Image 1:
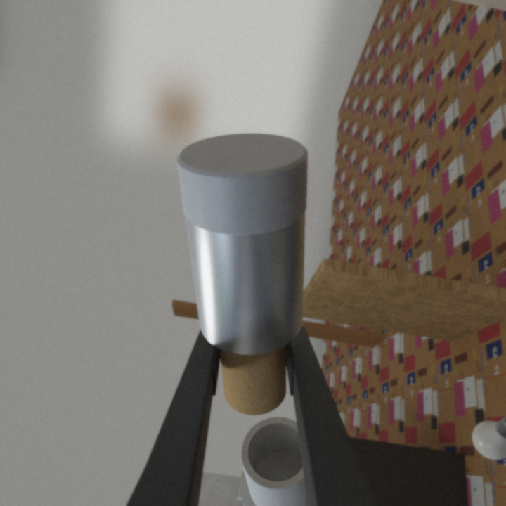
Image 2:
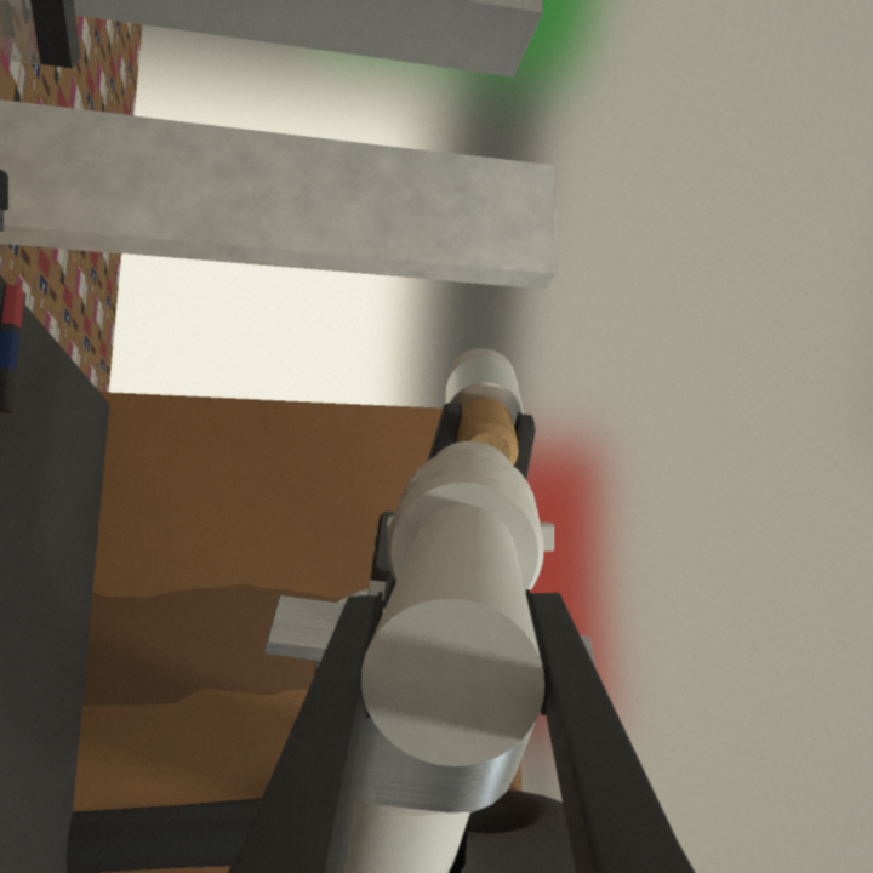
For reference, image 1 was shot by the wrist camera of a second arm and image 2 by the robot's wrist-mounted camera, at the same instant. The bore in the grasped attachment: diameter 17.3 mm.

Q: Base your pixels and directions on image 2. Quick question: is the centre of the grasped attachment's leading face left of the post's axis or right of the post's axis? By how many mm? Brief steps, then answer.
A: Leading end at (470, 487), post at (487, 454)
Gap along the axis ≈ 25.8 mm
Pushed straight on, it lands at (468, 445)
Its miss has a component of 18.7 px left
Scale that way ≈ 3.84 px/mm
Offset = 18.7 / 3.84 = 4.9 mm
Final answer: Left, 4.9 mm

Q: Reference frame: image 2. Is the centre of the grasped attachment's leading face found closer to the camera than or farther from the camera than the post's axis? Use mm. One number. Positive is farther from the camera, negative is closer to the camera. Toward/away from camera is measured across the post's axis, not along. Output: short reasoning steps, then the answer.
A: Image 2: leading end at (470, 487), post at (487, 454)
Image 1: leading end at (277, 450), post at (255, 394)
Let g be the gap along the axis, d the offset away from image 2's camera, and s the offset to the right in image 2
s ≈ -4.9 mm
In image 2 it looks 7.1 mm out along the axis: 0.38 g + 0.92 d + 0.03 s = 7.1
In image 1 it looks 15.9 mm out along the axis: 0.66 g + 0.72 d - 0.21 s = 15.9
Solving: g = 25.4 mm, d = -2.6 mm
Final answer: -2.6

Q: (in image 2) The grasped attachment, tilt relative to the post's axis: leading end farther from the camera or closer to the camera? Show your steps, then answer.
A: If it were straight, the grasped attachment would be seen about 25° from end-on
It's seen about 15° from end-on
Its rear end leans 25 - 15 = 10° closer to the camera, so its leading end points farther from the camera
Final answer: Farther

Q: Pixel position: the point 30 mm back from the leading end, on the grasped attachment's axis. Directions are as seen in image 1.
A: (283, 492)

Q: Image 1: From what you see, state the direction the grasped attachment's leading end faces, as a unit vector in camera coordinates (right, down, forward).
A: [-0.11, -0.76, -0.64]

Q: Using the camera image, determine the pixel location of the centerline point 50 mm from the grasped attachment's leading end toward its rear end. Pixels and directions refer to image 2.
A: (462, 567)

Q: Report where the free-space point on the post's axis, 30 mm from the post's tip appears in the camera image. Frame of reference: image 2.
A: (493, 504)

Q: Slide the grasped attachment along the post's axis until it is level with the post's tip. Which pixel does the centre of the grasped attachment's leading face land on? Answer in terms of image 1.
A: (276, 389)
